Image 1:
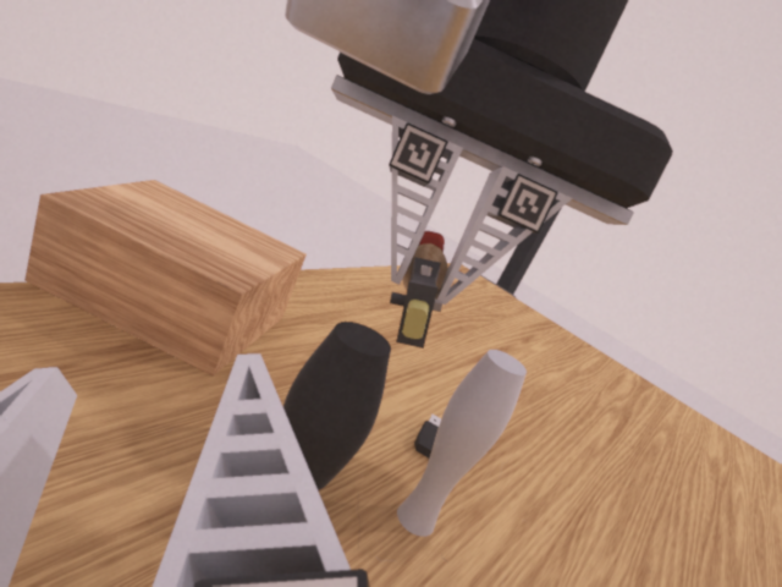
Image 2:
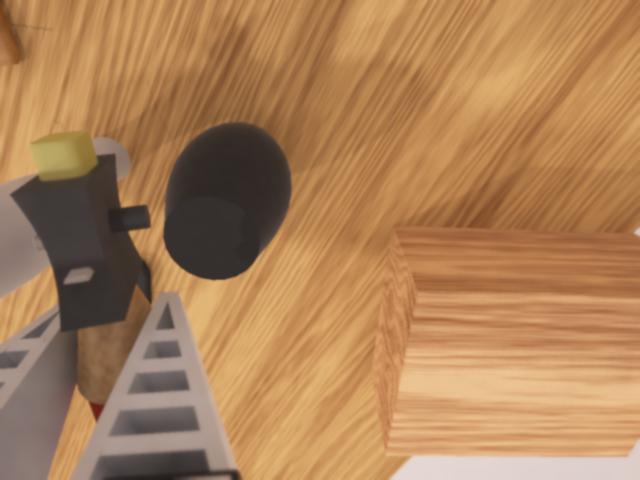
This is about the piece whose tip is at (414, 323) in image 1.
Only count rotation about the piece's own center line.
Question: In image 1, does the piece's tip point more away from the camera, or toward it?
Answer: Toward

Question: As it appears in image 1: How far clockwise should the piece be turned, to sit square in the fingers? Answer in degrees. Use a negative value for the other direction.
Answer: 13
